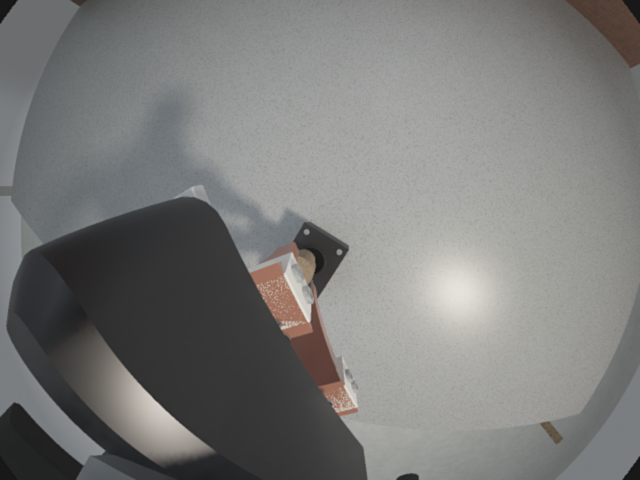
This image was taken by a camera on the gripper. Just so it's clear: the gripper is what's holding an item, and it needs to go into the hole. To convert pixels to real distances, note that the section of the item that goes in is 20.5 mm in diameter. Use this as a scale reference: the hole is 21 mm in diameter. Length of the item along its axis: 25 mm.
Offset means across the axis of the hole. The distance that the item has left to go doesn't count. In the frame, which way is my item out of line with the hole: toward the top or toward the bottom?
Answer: top
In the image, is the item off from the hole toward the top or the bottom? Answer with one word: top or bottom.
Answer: top
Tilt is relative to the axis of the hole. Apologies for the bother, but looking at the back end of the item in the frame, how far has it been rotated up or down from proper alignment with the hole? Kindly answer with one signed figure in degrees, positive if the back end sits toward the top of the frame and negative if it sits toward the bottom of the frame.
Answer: -8.7°
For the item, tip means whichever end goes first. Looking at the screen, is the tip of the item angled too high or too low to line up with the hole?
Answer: Too high
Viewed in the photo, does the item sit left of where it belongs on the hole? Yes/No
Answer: Yes
